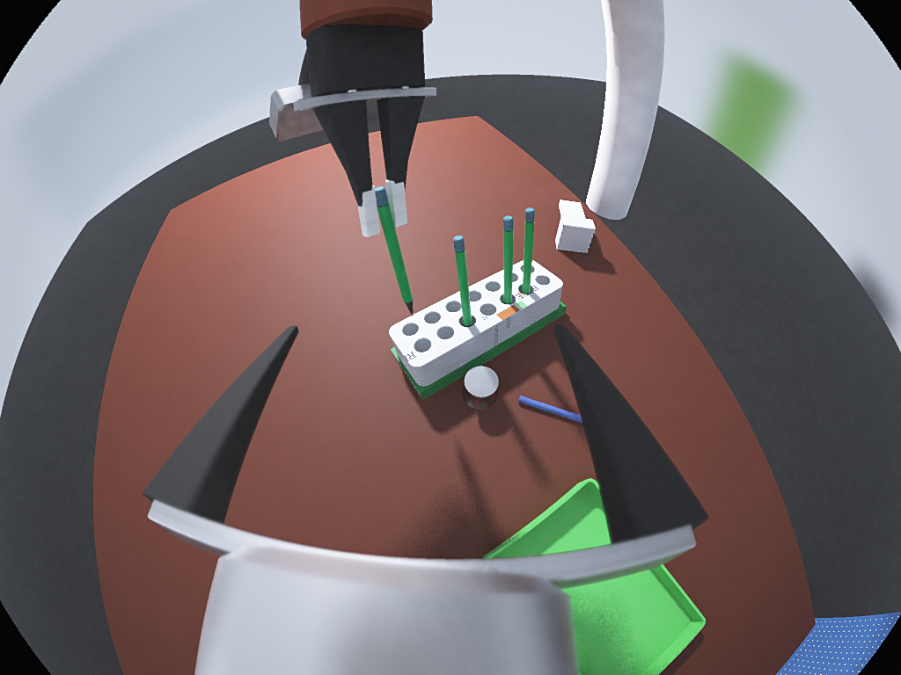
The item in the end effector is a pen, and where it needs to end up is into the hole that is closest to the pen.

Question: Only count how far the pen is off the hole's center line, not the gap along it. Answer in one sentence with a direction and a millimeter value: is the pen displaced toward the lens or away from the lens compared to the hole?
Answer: It is displaced 3.1 mm away from the lens.

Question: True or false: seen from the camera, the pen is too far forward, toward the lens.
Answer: False

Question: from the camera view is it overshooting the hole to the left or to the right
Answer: to the left
